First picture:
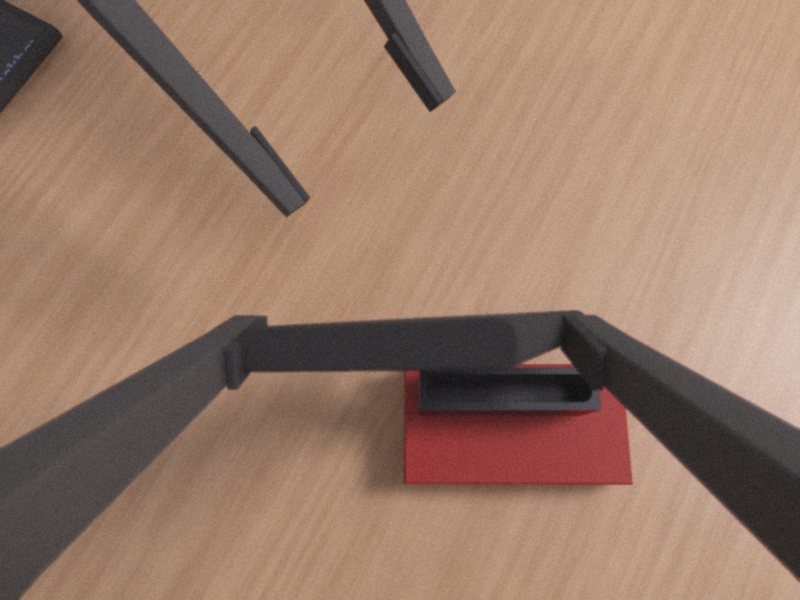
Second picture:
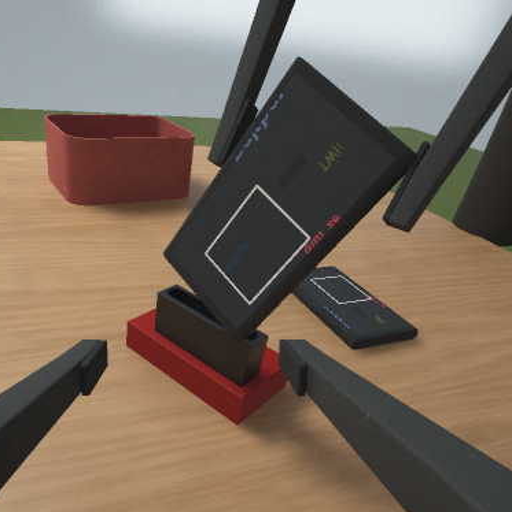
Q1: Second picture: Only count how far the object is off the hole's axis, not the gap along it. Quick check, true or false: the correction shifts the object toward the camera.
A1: False
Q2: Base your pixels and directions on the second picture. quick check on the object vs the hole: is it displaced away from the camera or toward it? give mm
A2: toward the camera, 19.0 mm
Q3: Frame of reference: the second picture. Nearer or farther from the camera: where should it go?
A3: farther
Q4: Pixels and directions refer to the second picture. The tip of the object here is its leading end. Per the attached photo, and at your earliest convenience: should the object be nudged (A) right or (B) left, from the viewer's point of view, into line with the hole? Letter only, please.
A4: A
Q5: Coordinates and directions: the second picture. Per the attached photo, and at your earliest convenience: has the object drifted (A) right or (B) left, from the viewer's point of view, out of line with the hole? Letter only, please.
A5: B
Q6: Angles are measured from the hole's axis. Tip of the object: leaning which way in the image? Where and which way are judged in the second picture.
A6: Left
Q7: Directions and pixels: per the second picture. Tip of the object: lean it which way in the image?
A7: Right
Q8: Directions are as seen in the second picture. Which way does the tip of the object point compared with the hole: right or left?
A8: Left
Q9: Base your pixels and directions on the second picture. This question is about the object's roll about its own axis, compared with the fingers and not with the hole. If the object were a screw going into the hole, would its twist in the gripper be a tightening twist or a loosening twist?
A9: It would be a loosening twist of 3 degrees.
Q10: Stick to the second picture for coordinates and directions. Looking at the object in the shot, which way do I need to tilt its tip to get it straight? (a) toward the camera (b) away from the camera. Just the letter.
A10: a
